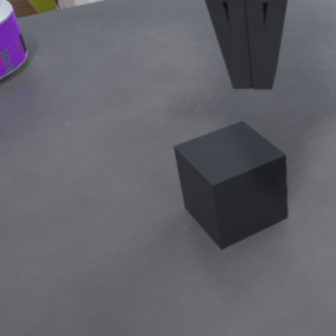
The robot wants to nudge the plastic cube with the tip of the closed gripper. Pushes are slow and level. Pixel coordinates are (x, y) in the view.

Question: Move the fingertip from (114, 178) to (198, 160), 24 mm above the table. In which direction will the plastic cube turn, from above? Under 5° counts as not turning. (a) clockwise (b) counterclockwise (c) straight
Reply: a
